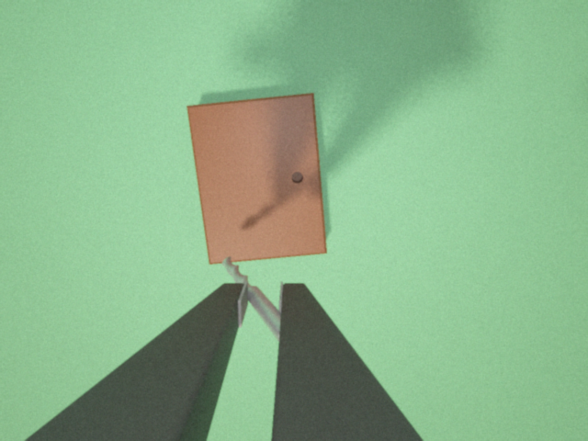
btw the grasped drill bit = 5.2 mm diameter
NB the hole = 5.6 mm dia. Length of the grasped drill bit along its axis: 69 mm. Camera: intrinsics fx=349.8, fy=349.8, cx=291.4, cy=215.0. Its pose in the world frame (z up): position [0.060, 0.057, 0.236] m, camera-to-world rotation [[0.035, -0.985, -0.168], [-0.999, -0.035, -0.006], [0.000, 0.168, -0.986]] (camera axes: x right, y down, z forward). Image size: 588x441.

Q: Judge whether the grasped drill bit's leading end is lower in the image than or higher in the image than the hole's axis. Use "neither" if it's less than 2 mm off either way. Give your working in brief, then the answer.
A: Leading end at (226, 260), hole at (297, 177)
Gap along the axis ≈ 23.2 mm
Pushed straight in, it lands at (235, 246)
Its miss has a component of 69.1 px down in the image
Scale that way ≈ 2.04 px/mm
Offset = 69.1 / 2.04 = 33.9 mm
Answer: lower

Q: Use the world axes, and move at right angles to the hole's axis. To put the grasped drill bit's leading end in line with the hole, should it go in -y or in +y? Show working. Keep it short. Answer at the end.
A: Move right ≈ 30.4 mm, along [0.04, -1.00, 0.00]
Move down in the image ≈ -33.9 mm, along [-1.00, -0.04, 0.00]
y: 30.4 × -1.0 + -33.9 × -0.04 = -29.0 mm
Answer: -y

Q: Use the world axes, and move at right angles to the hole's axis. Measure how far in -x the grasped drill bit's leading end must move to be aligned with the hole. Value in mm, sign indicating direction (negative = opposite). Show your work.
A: Move right ≈ 30.4 mm, along [0.04, -1.00, 0.00]
Move down in the image ≈ -33.9 mm, along [-1.00, -0.04, 0.00]
x: 30.4 × 0.04 + -33.9 × -1.0 = 35.1 mm
Answer: -35.1

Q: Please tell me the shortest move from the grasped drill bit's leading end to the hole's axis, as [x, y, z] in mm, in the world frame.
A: [34.9, -29.2, 0.0]

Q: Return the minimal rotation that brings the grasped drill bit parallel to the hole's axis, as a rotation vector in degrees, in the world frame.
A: [-23, 0, 0]

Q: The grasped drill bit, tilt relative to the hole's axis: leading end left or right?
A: left

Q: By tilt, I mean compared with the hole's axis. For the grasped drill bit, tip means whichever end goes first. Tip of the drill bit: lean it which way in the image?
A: Right
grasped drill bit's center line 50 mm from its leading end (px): (264, 307)
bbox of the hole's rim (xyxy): [291, 171, 303, 183]
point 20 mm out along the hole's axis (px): (298, 180)
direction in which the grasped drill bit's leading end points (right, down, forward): [-0.39, -0.16, 0.91]
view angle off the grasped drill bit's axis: 21°
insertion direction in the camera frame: [0.00, -0.17, 0.99]
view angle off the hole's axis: 4°
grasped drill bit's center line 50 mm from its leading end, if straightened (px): (194, 312)
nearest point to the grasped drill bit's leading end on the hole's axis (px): (298, 181)
